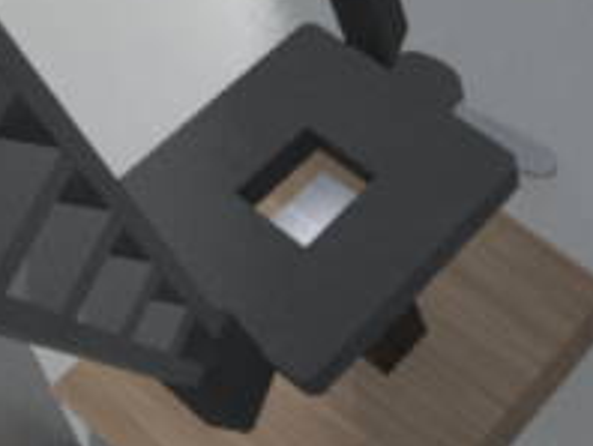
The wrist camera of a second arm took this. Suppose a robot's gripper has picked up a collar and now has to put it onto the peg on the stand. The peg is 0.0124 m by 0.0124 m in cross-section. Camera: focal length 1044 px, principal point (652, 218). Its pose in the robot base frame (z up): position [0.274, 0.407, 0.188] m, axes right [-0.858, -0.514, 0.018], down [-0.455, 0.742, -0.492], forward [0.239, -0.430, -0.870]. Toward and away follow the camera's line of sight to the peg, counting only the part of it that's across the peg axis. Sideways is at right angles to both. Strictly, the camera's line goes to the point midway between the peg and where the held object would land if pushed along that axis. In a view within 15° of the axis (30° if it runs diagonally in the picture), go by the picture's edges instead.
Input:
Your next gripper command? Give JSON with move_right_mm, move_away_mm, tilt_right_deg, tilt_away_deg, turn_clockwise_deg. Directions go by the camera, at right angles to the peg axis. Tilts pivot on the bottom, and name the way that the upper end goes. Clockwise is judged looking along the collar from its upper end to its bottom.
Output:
{"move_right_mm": 0.0, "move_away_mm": -0.1, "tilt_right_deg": 0, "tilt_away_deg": 0, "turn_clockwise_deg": 0}
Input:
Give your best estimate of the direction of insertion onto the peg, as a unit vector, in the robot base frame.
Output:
[0.00, 0.00, -1.00]
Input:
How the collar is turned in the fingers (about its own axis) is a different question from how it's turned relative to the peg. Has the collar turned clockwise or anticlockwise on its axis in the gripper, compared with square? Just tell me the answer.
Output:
clockwise
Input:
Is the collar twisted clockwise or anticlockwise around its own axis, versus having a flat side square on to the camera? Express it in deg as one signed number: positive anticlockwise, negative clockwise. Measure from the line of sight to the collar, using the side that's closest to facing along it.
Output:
22
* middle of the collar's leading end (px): (317, 206)
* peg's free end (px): (322, 215)
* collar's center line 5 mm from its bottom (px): (309, 190)
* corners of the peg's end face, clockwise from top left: (267, 222), (323, 170), (377, 209), (322, 263)
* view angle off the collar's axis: 34°
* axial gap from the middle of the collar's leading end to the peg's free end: 2.9 mm
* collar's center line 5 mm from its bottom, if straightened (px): (309, 190)
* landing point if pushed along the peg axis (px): (322, 215)
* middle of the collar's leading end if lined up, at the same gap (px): (318, 206)
